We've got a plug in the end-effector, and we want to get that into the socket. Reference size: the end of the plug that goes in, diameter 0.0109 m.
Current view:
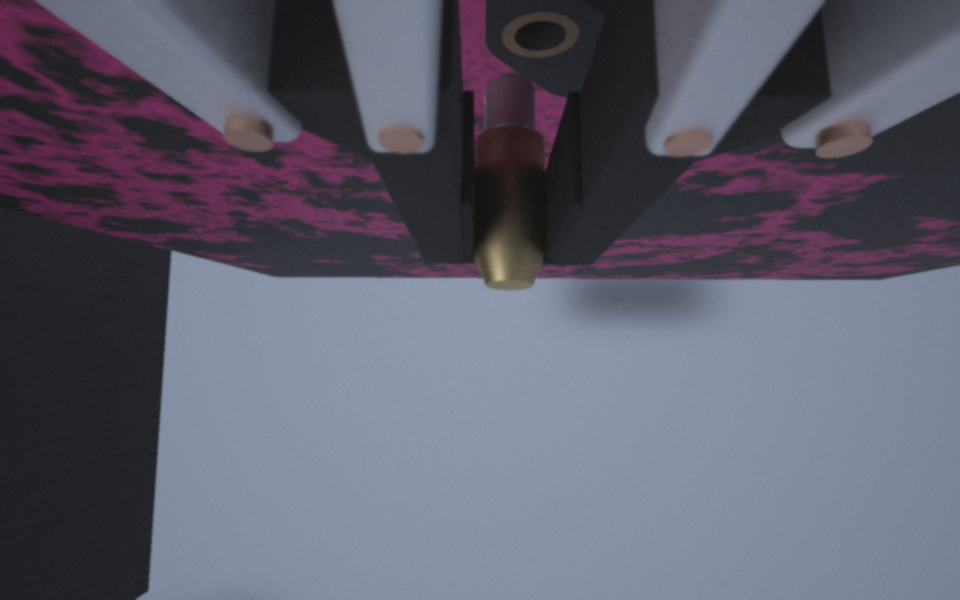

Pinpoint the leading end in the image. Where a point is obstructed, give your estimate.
(509, 84)
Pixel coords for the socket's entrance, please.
(540, 36)
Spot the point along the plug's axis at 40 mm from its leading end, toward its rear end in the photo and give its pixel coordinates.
(509, 261)
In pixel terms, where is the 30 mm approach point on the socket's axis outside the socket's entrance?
(538, 170)
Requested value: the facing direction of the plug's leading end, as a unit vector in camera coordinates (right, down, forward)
[0.02, -0.98, 0.19]
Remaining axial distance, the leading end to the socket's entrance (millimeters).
10.3 mm
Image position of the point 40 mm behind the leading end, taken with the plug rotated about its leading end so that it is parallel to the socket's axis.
(507, 265)
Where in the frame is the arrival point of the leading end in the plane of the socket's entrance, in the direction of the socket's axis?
(510, 39)
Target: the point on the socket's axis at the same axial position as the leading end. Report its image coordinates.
(539, 81)
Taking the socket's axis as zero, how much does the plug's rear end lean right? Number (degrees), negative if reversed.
1
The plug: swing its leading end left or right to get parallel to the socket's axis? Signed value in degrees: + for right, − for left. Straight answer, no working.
1
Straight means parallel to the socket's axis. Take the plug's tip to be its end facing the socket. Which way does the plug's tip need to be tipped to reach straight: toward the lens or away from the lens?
Toward the lens, by 6°.
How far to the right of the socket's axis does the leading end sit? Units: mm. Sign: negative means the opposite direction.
-6.5
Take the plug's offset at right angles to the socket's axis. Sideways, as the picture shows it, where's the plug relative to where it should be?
Too far left
